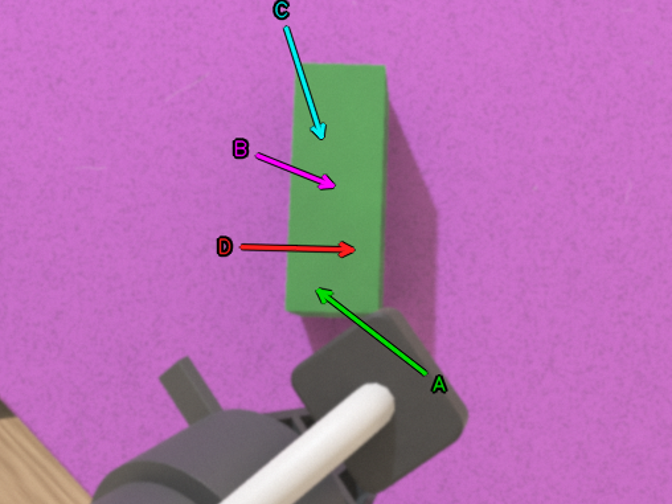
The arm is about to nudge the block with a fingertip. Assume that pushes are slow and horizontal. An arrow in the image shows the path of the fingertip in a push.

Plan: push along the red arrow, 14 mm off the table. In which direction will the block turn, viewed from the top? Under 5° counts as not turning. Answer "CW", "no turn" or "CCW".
CCW
